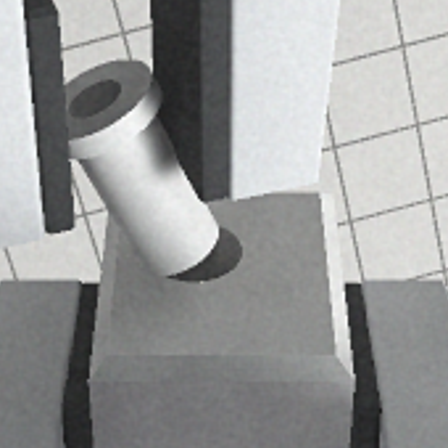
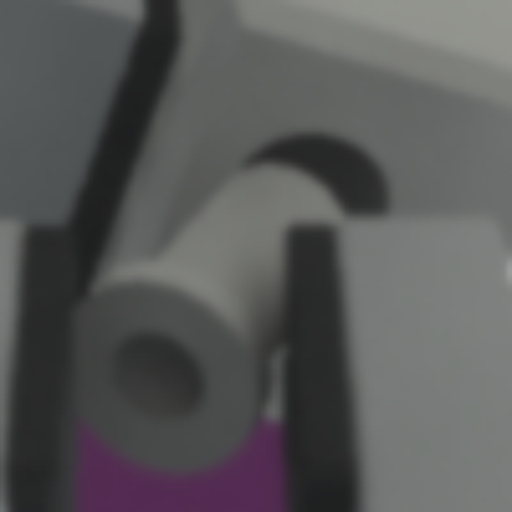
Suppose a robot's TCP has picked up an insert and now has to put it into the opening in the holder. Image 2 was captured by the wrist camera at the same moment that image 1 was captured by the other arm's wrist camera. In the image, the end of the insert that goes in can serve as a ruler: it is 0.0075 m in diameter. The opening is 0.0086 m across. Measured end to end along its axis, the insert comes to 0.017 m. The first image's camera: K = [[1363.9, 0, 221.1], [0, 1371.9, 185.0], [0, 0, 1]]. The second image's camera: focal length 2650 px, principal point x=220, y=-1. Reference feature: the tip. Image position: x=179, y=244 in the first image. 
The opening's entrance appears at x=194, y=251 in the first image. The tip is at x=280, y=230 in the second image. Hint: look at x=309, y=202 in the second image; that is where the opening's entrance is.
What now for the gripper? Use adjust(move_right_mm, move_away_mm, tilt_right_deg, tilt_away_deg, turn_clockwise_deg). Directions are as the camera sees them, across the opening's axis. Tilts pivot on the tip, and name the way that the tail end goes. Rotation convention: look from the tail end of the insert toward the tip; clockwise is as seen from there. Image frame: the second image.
adjust(1.6, -0.6, 22, 8, 0)
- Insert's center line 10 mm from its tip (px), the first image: x=129, y=159
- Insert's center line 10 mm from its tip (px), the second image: x=209, y=315
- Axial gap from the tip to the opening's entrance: 1.6 mm
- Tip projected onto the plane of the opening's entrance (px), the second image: x=279, y=213
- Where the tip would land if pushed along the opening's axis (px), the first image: x=179, y=259
